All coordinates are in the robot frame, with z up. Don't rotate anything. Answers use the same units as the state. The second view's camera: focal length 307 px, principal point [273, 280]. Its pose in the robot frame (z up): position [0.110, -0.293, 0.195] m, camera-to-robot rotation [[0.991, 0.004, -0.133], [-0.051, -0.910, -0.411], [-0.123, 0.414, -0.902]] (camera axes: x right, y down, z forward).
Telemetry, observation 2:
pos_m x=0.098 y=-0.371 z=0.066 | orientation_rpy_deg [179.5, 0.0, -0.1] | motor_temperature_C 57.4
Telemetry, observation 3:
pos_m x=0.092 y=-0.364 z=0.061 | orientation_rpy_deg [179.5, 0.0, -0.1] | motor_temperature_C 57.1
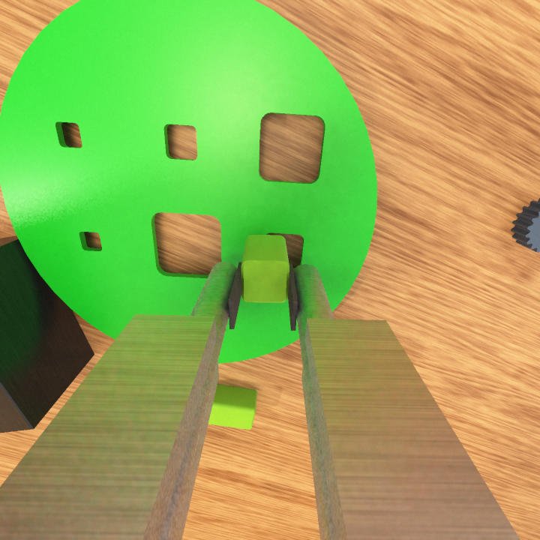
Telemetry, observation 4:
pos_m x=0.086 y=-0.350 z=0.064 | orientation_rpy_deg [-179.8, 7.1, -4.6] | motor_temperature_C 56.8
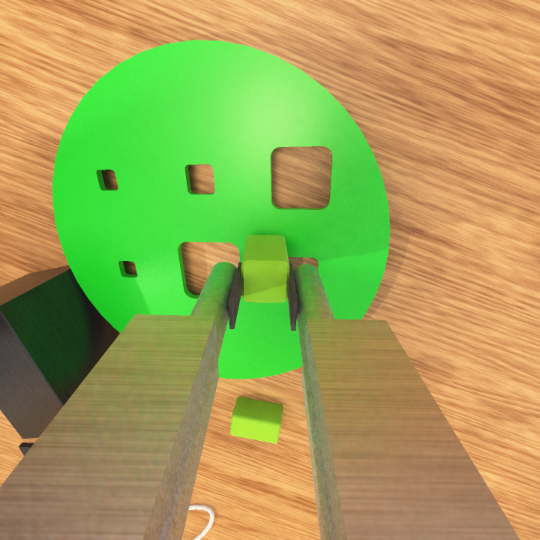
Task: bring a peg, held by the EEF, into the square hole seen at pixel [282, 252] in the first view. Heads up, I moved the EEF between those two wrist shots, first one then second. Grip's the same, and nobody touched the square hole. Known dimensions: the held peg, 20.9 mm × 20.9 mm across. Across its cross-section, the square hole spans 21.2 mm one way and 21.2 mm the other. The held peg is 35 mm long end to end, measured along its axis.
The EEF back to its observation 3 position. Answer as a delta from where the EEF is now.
x=0.006 y=-0.014 z=-0.003
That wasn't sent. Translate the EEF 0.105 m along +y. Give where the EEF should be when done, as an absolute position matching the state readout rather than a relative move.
x=0.086 y=-0.245 z=0.064
